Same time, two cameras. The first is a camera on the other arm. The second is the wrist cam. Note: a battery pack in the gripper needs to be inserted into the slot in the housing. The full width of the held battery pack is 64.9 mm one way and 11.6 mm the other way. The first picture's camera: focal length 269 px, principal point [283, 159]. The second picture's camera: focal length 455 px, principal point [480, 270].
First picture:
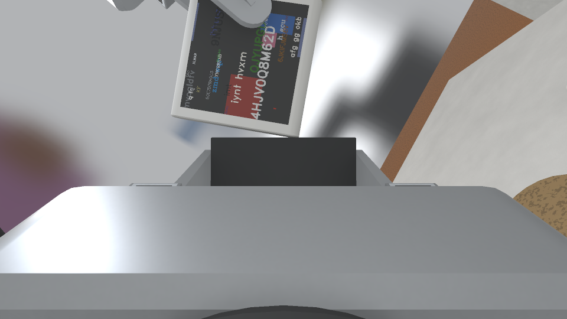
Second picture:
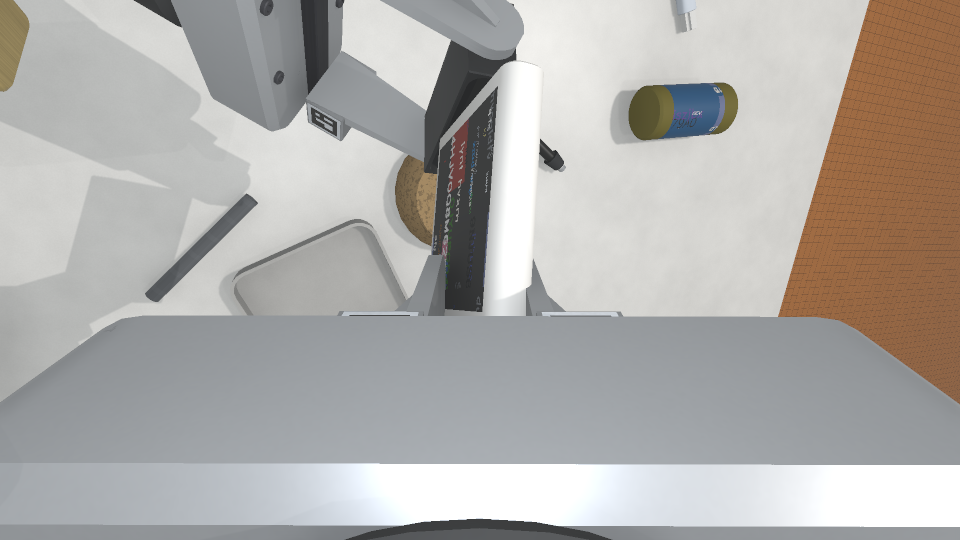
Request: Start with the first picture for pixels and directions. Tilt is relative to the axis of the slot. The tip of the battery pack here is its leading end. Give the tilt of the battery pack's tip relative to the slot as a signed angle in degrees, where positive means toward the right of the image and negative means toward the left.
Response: -10°

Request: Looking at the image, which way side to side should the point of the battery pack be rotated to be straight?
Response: Right

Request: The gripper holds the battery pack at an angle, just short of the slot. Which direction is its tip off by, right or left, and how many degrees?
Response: Left, 10 degrees

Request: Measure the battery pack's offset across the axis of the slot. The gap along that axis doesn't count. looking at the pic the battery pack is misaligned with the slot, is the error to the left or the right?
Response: to the left

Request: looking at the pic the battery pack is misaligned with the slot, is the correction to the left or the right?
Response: to the right

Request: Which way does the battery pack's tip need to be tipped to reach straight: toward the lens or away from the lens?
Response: Toward the lens, by 3°.
